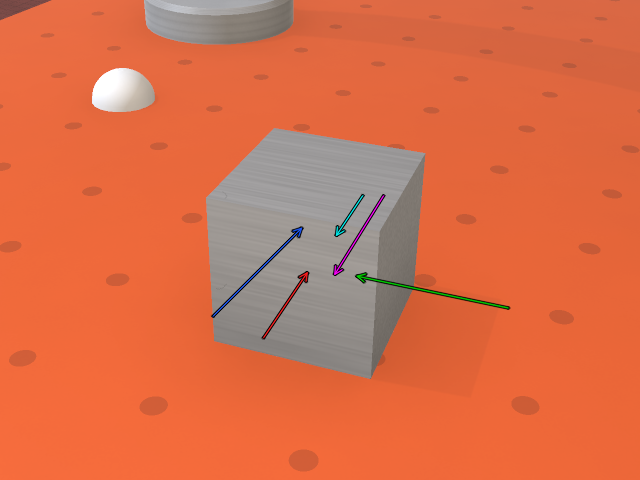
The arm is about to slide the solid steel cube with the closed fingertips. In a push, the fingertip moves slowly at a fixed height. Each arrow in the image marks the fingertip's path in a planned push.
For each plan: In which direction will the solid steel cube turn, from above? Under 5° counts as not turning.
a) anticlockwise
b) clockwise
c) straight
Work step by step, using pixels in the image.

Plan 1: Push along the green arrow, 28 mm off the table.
Center of mass: [319, 247]
Path: [508, 308] to [357, 276]
Looking along the push, its line passes 15 mm left of the center of mass.
Pushing on the left turns it clockwise.
Answer: b
